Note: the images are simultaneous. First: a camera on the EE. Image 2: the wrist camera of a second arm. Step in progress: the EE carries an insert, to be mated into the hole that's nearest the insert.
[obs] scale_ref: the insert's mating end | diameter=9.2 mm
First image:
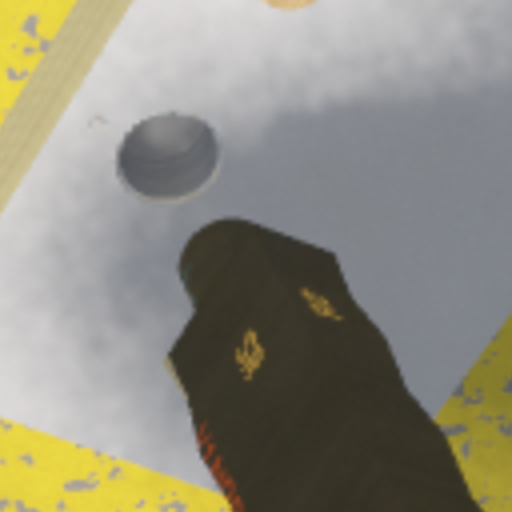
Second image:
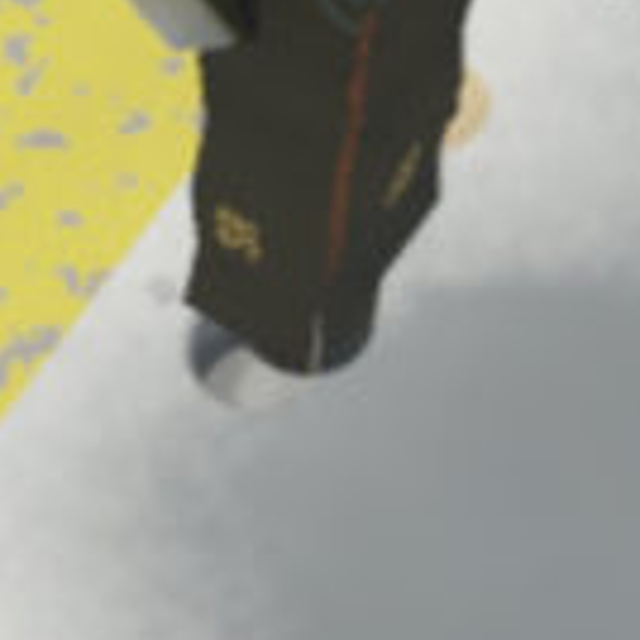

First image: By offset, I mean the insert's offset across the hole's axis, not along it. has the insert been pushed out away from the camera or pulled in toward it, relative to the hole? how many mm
pushed out away from the camera, 5.4 mm
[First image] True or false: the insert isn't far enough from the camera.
False
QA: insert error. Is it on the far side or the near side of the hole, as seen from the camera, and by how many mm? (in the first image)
Far side, 5.4 mm
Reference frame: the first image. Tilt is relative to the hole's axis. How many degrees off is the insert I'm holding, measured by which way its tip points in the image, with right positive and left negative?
-7°
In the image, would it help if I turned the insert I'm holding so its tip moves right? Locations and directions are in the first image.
Yes
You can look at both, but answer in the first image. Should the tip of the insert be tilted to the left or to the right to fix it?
The tip should be tilted to the right.
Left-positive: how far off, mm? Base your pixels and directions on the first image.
-2.6 mm
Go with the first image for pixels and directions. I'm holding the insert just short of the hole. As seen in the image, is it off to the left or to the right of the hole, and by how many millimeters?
To the right, 2.6 mm
